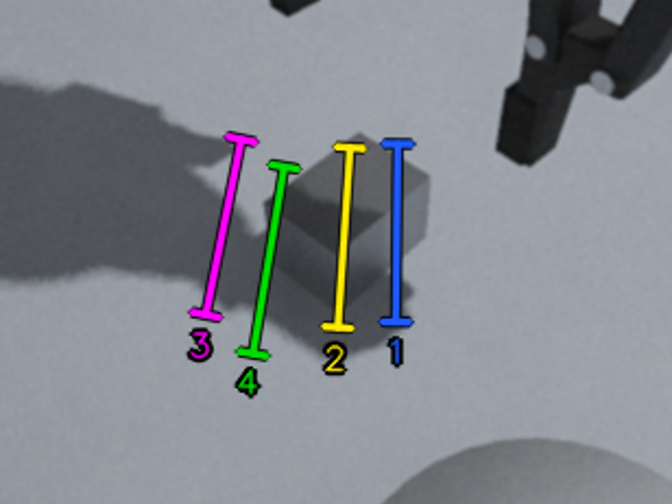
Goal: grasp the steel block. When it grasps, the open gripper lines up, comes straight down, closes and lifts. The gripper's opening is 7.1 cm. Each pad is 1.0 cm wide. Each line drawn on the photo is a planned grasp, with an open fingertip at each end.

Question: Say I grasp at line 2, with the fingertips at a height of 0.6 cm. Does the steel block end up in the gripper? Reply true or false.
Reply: true
